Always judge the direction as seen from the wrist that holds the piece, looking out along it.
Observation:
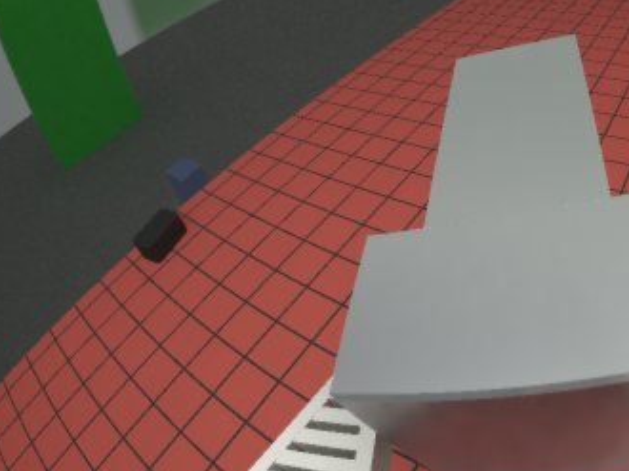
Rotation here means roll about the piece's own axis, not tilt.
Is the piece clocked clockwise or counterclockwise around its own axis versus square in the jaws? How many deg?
11° counterclockwise
